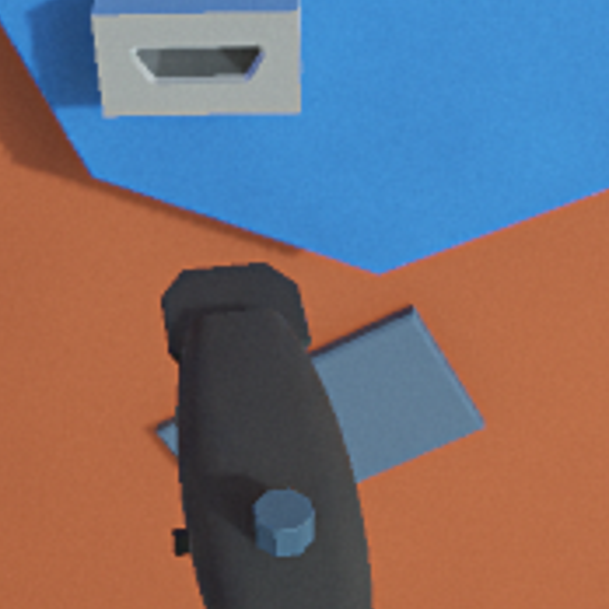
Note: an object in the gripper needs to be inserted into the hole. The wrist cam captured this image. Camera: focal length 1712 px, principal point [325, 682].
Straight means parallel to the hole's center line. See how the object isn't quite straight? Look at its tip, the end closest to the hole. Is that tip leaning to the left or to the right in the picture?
Left

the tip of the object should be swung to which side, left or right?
right

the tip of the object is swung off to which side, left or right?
left

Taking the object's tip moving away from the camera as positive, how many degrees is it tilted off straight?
-3°

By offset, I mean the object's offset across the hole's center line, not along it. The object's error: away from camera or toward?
Away from the camera.

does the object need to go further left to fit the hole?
yes

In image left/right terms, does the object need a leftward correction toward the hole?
Yes
